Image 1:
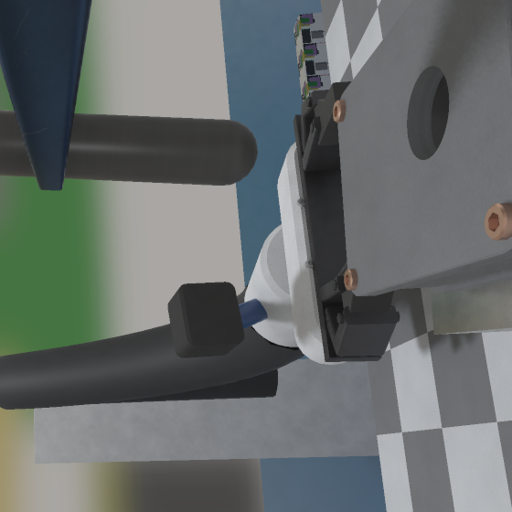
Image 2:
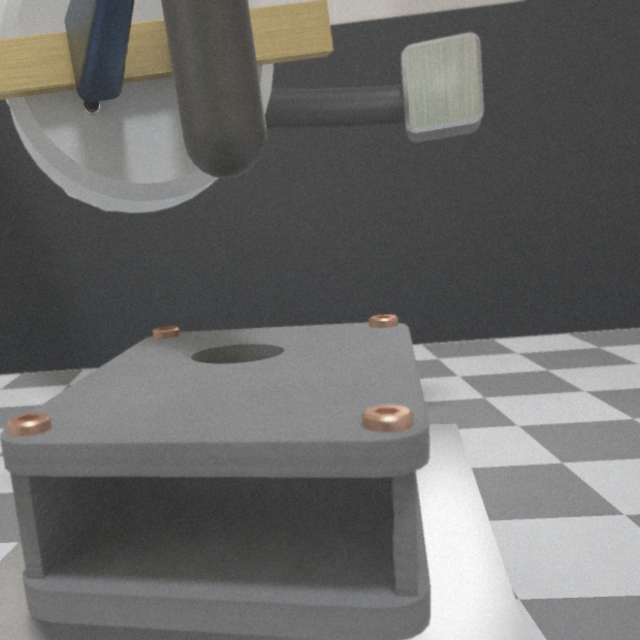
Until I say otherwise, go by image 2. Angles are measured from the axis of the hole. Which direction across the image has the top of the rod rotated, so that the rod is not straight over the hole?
Left

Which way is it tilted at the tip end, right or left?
right

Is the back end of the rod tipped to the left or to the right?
left

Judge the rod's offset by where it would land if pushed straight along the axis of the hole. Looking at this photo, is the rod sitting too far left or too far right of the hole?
It's sitting too far right.

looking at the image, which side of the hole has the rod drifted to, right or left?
right

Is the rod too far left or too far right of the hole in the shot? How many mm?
Right, 1 mm

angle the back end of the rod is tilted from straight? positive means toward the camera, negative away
-6°

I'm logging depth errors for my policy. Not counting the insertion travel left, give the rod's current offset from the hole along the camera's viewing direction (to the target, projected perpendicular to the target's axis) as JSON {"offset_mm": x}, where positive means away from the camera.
{"offset_mm": -9}

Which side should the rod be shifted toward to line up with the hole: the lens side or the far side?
the far side
